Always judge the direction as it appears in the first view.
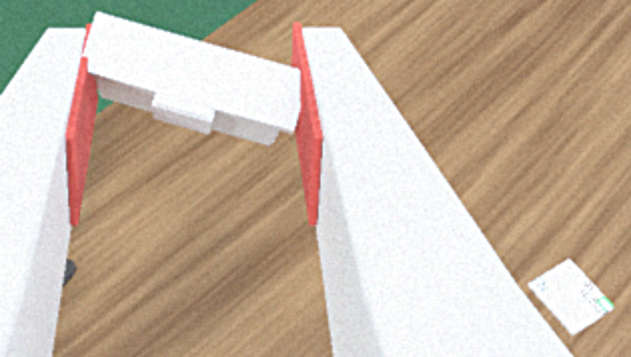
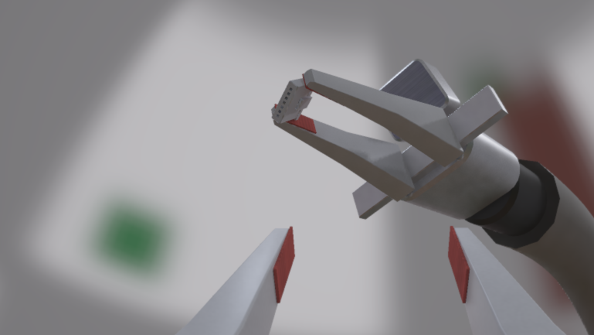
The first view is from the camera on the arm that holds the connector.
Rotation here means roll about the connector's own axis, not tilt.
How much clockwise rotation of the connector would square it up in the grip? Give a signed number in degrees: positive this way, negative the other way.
-16.2
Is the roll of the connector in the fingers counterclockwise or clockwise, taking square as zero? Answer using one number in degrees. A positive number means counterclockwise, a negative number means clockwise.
-16.2
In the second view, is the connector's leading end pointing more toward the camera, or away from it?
Toward
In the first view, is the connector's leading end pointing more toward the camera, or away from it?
Away
